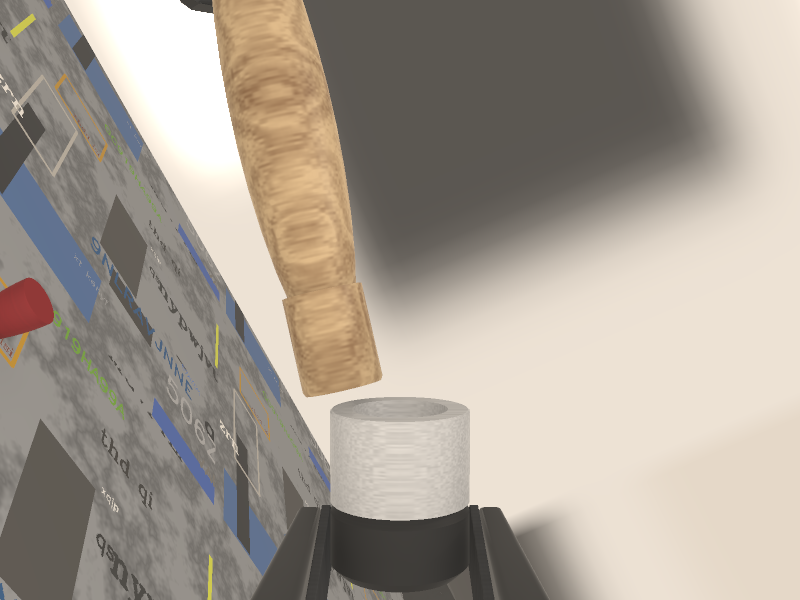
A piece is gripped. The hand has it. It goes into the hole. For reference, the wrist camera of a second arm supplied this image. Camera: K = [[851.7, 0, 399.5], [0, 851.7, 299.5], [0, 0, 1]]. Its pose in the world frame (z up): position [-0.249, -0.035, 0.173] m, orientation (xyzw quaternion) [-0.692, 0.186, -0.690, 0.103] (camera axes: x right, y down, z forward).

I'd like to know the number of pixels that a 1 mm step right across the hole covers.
5.5
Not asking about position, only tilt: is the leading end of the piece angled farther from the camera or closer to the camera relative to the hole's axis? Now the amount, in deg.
Closer, 5°
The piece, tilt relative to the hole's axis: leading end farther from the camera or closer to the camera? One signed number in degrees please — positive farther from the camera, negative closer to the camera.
-5
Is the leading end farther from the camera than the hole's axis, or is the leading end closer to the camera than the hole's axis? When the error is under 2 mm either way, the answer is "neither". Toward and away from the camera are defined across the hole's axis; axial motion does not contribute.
Farther
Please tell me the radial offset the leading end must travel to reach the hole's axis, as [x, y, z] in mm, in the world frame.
[-5.7, -3.9, 9.8]
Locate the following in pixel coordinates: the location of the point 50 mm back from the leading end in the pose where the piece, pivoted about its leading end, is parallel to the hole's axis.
[342, 120]
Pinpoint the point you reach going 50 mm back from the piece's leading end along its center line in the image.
[285, 130]
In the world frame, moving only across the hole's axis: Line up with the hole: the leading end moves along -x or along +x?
-x
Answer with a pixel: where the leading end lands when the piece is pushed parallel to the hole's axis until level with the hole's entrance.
[343, 403]
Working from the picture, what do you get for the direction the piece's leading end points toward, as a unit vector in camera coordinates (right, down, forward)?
[0.22, 0.98, -0.02]
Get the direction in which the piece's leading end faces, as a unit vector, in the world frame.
[-0.13, -0.97, -0.19]
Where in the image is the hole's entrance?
[400, 408]
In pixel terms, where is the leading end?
[343, 387]
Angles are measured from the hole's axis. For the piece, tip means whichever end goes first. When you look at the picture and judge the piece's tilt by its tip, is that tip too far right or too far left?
The tip is too far right.
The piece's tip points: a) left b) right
b
